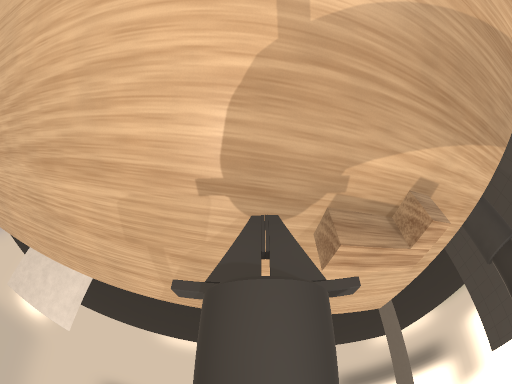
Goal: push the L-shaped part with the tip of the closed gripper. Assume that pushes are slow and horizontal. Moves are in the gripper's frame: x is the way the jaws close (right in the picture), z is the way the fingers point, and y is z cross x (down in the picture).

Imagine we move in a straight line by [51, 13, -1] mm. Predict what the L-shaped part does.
It slides along with almost no turn.

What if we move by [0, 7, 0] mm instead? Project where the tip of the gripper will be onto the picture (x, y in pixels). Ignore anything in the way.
[265, 226]

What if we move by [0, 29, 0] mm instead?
[265, 245]
